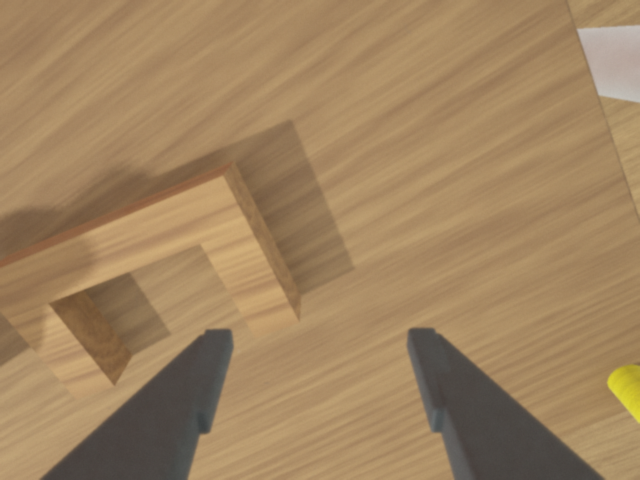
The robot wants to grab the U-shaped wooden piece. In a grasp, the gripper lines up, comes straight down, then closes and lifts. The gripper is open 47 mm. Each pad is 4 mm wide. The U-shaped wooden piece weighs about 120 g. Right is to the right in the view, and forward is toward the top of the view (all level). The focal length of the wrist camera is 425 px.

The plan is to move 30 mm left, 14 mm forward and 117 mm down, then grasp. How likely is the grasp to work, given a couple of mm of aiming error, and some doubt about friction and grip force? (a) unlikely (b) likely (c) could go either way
a
